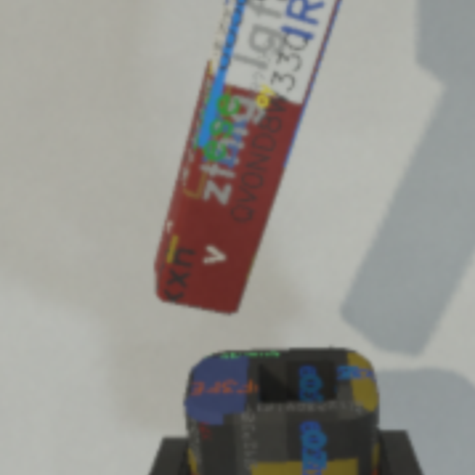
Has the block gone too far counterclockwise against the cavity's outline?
Yes
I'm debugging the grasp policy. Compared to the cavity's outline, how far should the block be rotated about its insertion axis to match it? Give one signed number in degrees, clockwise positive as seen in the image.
10°
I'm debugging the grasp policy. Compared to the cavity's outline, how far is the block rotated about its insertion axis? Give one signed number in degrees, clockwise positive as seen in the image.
-10°
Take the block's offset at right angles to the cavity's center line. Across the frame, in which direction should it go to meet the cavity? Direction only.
right
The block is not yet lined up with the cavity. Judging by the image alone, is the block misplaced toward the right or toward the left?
Toward the left
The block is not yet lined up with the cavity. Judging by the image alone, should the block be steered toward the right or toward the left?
Toward the right
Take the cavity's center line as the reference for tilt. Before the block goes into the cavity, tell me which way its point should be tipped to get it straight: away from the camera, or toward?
Toward
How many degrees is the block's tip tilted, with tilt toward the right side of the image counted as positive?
-20°
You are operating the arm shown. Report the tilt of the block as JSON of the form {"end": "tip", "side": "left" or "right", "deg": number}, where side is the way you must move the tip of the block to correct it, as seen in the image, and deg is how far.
{"end": "tip", "side": "right", "deg": 20}
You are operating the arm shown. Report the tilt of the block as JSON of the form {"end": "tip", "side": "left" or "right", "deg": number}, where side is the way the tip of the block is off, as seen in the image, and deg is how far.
{"end": "tip", "side": "left", "deg": 20}
